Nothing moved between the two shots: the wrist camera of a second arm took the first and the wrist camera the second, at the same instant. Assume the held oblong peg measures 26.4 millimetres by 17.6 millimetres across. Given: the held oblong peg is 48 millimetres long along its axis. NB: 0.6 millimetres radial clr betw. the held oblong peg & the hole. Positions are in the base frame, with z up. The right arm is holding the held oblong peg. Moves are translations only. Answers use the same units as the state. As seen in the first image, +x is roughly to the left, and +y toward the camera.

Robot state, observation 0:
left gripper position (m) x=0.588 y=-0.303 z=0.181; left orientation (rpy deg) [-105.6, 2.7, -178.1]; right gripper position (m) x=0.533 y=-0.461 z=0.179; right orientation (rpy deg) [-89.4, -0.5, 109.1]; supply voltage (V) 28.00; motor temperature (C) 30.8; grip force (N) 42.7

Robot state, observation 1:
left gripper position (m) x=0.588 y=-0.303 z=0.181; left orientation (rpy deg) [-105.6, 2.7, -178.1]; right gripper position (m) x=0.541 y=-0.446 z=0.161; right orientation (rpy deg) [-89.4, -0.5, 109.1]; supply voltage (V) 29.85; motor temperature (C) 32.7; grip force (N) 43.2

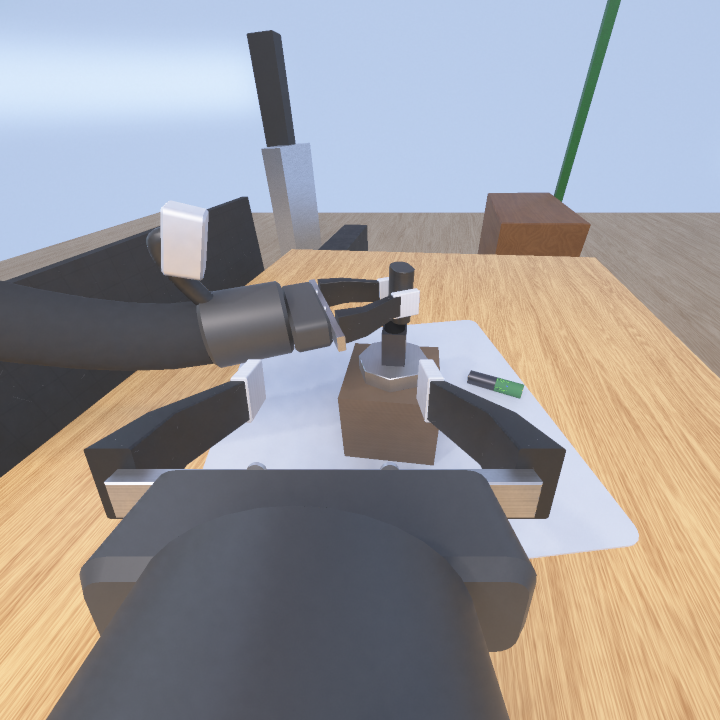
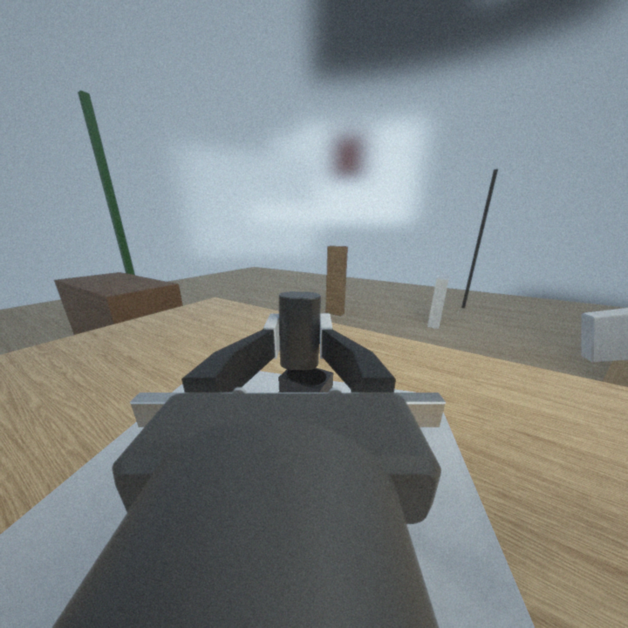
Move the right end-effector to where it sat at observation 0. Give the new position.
x=0.533 y=-0.461 z=0.179

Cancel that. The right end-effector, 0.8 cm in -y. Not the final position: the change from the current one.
x=0.000 y=-0.008 z=0.000
